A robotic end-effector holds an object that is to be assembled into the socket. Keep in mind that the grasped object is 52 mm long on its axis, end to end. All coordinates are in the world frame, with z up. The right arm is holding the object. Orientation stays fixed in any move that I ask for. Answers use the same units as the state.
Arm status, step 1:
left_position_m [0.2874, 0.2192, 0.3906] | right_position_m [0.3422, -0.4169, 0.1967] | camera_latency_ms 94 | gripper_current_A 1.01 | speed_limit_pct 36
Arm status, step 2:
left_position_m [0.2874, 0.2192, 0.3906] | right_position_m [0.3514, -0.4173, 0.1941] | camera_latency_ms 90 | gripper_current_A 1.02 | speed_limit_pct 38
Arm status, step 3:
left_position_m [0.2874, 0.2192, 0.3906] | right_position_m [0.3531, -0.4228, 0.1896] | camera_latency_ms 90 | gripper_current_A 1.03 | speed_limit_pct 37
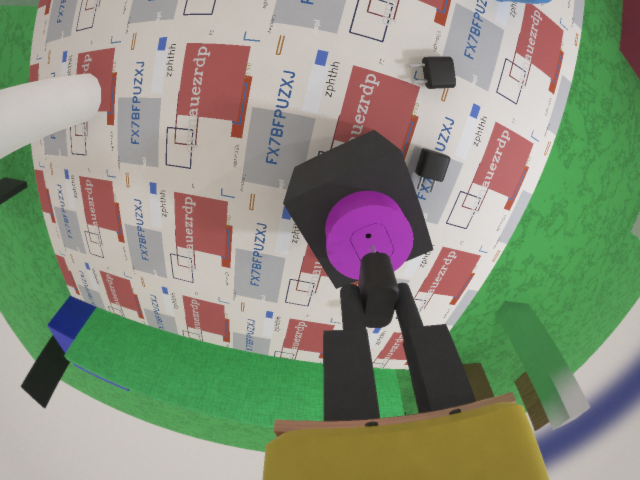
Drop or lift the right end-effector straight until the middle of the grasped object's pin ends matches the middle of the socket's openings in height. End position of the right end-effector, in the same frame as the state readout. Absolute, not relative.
[0.3531, -0.4228, 0.1739]
